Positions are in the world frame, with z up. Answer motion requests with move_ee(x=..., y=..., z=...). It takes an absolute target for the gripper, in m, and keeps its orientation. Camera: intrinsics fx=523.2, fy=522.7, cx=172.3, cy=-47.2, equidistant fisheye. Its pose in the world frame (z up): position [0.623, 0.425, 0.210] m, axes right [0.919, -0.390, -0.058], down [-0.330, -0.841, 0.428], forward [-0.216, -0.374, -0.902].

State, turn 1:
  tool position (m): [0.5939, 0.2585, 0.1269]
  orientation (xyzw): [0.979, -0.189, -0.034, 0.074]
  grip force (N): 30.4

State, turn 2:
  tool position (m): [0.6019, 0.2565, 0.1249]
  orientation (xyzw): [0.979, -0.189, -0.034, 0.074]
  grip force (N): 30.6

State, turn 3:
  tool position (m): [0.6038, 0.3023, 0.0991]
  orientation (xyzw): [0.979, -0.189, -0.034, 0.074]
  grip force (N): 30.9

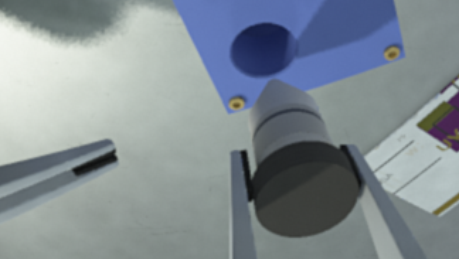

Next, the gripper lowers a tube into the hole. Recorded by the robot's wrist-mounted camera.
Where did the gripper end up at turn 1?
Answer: [0.5939, 0.2585, 0.1269]
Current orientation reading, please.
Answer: [0.979, -0.189, -0.034, 0.074]
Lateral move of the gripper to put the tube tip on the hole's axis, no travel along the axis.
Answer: move_ee(x=0.6036, y=0.3106, z=0.0991)
